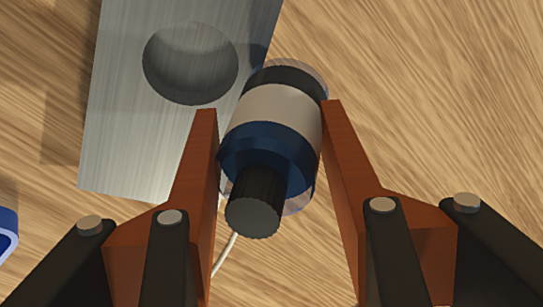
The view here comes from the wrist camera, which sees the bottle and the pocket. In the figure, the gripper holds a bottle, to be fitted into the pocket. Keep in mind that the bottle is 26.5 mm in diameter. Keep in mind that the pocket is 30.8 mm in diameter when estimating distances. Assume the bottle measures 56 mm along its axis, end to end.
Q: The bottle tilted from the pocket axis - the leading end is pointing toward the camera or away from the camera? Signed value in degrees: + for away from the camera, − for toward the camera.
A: -2
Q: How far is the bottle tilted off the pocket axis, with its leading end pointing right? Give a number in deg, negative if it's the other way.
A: 12
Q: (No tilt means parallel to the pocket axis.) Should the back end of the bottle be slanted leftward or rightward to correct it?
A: It should be slanted rightward.
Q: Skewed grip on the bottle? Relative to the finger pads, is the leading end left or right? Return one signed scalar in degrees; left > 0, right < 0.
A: -12
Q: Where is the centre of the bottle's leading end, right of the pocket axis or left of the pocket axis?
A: right
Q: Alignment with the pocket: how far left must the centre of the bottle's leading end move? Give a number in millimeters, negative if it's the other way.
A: 30.7
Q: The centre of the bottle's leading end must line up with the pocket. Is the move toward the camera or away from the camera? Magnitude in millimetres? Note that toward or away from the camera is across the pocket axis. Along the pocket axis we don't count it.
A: toward, 5.7 mm
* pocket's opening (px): (190, 65)
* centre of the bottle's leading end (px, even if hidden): (287, 91)
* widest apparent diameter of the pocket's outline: 97 px
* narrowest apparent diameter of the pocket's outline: 84 px
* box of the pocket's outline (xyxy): [142, 21, 238, 105]
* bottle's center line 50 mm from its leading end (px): (256, 201)
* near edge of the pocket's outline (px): (189, 20)
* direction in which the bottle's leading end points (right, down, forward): [0.21, -0.51, 0.83]
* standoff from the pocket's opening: 6.0 mm
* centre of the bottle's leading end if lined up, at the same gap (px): (188, 74)
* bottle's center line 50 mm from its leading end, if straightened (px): (301, 200)
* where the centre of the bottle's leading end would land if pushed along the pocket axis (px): (286, 82)
